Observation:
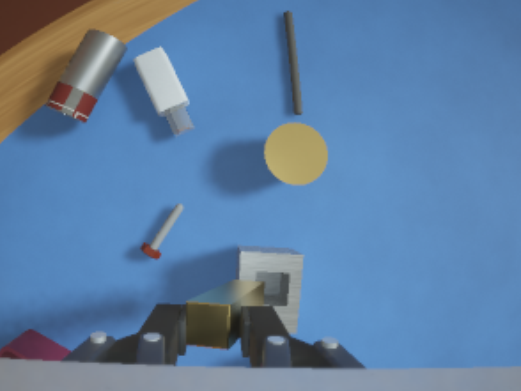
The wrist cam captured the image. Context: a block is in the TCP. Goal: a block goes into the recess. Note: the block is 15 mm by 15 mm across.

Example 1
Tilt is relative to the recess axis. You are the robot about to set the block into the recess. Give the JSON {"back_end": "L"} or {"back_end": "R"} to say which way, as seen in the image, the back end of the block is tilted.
{"back_end": "L"}

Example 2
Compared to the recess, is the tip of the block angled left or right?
Right.

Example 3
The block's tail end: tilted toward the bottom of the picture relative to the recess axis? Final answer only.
no

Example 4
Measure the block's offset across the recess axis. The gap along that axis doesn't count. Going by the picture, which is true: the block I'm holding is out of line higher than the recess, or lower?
lower

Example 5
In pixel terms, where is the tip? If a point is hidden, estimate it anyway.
(248, 296)

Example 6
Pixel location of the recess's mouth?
(271, 289)

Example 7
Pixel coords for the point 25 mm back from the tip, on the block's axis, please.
(236, 304)

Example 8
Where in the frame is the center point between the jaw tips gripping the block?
(214, 320)

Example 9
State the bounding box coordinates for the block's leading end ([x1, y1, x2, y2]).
[233, 280, 263, 311]

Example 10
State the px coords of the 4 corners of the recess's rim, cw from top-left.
(256, 271), (290, 273), (287, 306), (253, 304)

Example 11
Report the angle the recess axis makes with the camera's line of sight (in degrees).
14°

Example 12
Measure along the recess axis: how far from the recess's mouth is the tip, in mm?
Unclear when looking along the axis: probably 3 to 25 mm. A look from the side would help.

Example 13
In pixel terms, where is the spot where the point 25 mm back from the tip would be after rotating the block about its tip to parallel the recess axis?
(253, 308)

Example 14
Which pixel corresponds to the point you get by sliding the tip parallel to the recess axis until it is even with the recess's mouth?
(247, 292)
